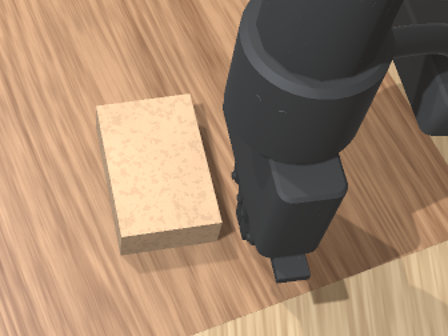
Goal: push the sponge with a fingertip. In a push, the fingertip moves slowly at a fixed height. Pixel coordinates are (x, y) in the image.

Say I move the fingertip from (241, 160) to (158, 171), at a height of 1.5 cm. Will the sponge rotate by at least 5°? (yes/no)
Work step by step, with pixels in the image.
In the image, it goes mostly left.
The center of mass is at (155, 172).
The push's line passes through the center of mass.
Pushing left, through the center of mass, slides it with almost no turn.
Answer: no
